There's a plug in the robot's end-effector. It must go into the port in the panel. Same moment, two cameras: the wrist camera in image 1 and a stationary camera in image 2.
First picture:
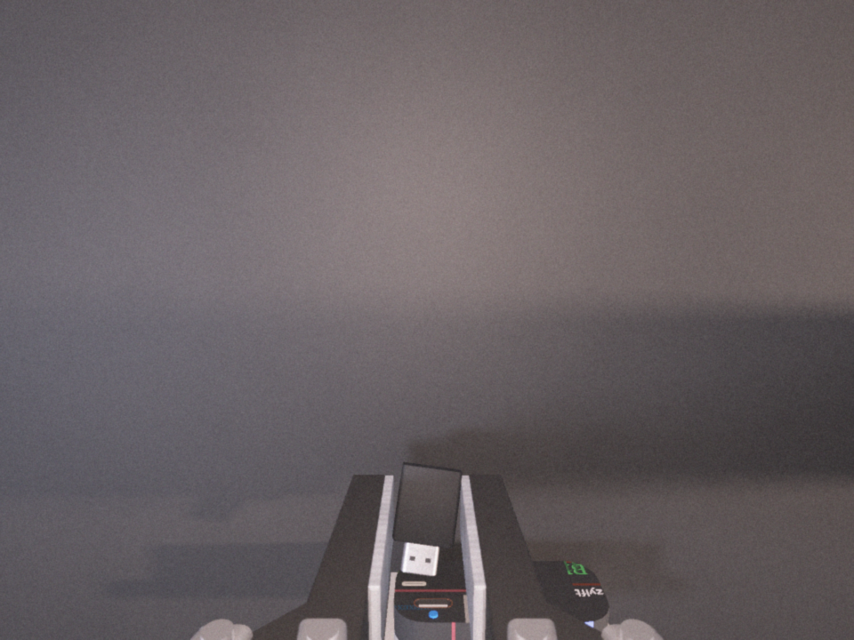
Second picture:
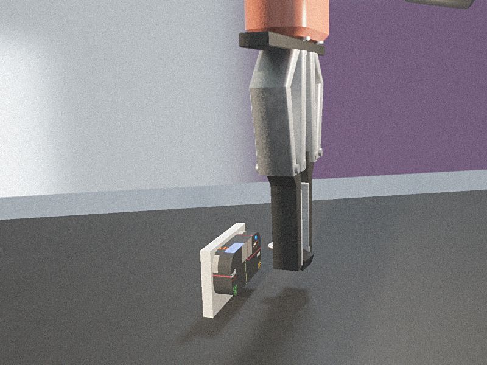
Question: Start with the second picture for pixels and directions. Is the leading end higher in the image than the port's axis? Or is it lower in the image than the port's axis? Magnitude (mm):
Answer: Higher, 0.7 mm
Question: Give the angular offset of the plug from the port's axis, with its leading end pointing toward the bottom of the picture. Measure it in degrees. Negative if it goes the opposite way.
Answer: -20
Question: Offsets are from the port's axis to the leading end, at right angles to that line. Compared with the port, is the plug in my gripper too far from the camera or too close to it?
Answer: It's too far from the camera.
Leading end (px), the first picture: (418, 572)
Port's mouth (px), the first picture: (433, 602)
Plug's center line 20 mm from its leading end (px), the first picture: (429, 485)
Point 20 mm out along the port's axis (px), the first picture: (433, 524)
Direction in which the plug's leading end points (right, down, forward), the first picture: [-0.14, 0.98, -0.13]
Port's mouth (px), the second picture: (255, 244)
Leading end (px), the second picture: (270, 244)
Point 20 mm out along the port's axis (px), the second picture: (290, 247)
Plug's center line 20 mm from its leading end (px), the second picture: (301, 259)
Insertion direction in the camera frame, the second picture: [-0.95, -0.03, 0.32]
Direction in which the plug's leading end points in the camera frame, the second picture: [-0.85, -0.37, 0.37]
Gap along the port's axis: 7.5 mm
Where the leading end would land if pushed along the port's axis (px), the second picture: (257, 243)
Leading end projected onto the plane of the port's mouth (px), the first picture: (418, 601)
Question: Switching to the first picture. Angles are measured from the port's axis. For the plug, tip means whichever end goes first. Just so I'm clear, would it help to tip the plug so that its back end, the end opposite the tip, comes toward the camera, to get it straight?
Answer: Yes
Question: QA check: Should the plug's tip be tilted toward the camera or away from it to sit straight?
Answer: The tip should be tilted 19° away from the camera.
